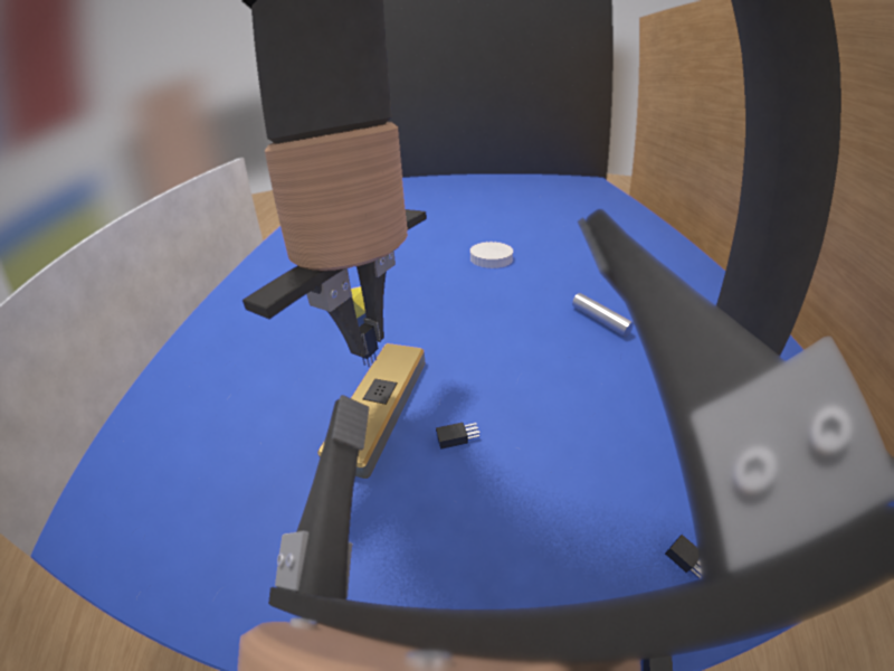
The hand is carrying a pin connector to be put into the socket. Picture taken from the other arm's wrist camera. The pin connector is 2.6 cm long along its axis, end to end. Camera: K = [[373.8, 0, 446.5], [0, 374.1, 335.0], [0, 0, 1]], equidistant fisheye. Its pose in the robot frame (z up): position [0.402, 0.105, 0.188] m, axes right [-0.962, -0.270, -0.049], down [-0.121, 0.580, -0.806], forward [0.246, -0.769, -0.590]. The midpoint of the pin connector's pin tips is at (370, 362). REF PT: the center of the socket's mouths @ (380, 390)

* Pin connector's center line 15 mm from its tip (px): (366, 343)
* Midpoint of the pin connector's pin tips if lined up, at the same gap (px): (373, 361)
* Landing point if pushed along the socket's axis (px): (377, 391)
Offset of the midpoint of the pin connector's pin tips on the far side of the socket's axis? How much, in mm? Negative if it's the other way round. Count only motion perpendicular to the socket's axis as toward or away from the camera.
-1.0
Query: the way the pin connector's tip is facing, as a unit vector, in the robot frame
[0.00, 0.00, -1.00]
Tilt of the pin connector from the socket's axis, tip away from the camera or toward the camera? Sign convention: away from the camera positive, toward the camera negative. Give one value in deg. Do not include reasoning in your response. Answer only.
0
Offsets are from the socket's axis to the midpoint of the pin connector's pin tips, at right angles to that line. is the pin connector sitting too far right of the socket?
no
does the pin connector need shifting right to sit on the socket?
yes
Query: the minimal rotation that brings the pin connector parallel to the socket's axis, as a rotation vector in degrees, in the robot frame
[0, 0, 0]
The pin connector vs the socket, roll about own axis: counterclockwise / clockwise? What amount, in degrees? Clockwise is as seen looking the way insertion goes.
Hard to tell from this view: probably between 39 degrees clockwise and 6 degrees clockwise. A closer look or another angle would help.
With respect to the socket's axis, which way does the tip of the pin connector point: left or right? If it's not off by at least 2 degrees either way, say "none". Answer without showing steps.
none
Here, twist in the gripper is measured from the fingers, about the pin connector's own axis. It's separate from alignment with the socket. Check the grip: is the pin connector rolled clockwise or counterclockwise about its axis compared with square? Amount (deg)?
Unclear from this view: probably between 18 degrees clockwise and 14 degrees counterclockwise. I'd look again from closer, or from another side.
